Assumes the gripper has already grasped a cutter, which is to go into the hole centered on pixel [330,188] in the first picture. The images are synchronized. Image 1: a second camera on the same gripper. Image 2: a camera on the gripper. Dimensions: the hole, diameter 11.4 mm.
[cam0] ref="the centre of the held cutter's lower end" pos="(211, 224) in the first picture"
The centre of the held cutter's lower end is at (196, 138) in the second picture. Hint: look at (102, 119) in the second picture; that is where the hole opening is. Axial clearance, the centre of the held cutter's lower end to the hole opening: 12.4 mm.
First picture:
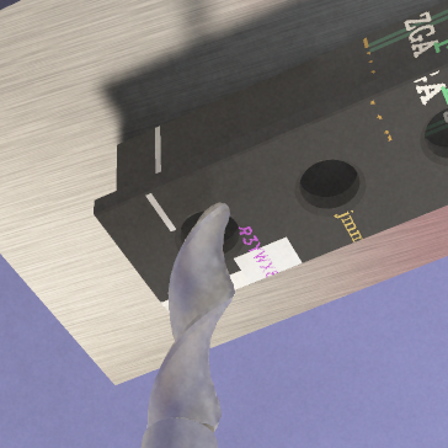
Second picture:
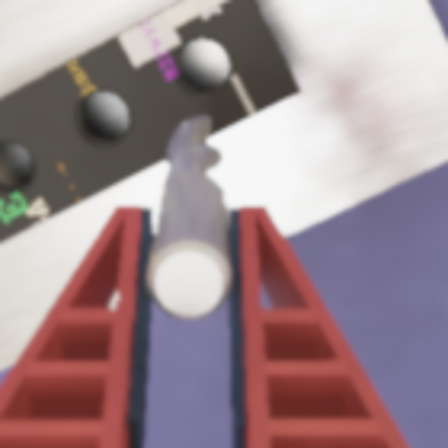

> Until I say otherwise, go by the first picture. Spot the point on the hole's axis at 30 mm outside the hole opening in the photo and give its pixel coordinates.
(350, 296)
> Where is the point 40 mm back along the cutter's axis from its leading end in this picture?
(188, 389)
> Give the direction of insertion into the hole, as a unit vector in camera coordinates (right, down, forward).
[-0.12, -0.72, 0.68]
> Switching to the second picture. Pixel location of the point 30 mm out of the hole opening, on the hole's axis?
(68, 147)
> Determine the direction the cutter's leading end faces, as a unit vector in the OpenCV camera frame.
[-0.01, -0.28, 0.96]
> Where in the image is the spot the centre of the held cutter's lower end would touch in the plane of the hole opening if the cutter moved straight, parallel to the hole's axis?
(204, 127)
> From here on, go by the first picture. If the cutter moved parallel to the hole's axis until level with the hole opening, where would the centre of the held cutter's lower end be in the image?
(208, 181)
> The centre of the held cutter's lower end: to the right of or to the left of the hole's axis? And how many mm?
Left, 22.2 mm
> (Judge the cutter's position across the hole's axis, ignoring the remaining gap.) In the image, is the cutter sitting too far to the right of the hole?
No
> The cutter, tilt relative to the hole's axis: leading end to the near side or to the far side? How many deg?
Far side, 1°
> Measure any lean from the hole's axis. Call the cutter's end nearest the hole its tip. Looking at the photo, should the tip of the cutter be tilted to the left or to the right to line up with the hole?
To the left.
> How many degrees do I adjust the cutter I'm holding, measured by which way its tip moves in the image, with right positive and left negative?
-7°
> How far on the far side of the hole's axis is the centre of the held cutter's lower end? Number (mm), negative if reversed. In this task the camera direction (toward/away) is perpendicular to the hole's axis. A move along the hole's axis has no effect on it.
-4.7
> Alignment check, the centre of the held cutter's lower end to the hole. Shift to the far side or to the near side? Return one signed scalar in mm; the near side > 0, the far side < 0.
-4.7
